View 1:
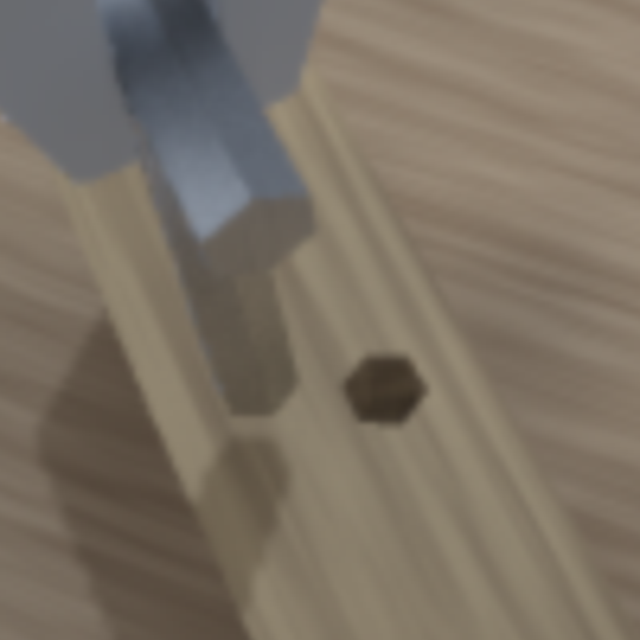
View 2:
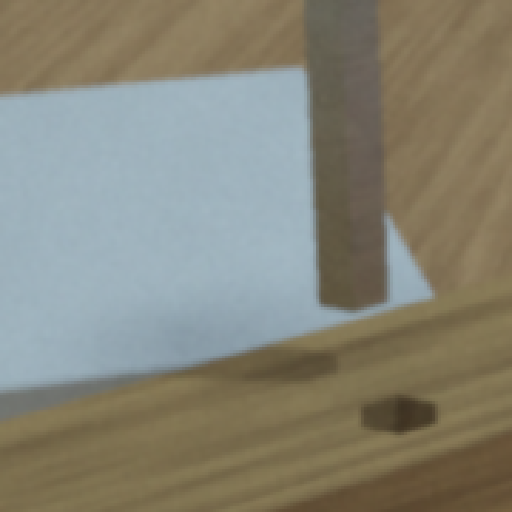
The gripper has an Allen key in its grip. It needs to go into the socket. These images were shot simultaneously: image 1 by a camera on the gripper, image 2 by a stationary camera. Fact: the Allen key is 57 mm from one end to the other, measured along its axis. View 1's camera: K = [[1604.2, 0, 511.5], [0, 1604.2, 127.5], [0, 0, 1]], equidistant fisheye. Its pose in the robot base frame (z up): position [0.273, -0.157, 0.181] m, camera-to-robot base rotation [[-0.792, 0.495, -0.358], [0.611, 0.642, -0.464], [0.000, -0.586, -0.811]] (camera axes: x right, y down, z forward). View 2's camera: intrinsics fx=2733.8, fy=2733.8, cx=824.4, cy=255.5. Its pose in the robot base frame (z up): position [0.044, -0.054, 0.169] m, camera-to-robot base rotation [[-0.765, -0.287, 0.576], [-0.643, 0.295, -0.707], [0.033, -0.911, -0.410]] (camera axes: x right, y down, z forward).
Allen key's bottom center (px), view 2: [353, 297]
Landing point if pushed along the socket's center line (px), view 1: [268, 421]
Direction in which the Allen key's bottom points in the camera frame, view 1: [0.00, 0.59, 0.81]
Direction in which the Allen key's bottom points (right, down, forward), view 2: [-0.03, 0.91, 0.41]
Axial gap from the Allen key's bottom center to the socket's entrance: 8 mm
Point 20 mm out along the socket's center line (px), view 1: [369, 291]
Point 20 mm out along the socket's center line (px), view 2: [393, 241]
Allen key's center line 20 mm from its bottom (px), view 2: [345, 124]
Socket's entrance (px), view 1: [384, 389]
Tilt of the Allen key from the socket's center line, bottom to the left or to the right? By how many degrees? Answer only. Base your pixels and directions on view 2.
0°
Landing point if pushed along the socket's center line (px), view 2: [355, 368]
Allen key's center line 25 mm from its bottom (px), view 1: [216, 248]
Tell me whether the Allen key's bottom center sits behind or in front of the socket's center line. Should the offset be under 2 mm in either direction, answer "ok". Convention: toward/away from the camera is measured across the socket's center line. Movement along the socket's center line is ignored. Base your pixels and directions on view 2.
Behind
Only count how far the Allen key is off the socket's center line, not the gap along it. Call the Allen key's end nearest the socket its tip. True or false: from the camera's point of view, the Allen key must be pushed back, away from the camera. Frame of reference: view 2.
False
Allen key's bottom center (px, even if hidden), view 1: [256, 383]
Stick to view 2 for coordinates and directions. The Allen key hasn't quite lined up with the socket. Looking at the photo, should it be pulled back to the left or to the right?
It should be pulled back to the right.
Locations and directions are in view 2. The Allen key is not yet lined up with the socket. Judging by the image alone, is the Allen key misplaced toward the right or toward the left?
Toward the left
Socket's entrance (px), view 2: [399, 414]
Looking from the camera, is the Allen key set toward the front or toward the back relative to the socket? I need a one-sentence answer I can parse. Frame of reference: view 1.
It is set toward the front.
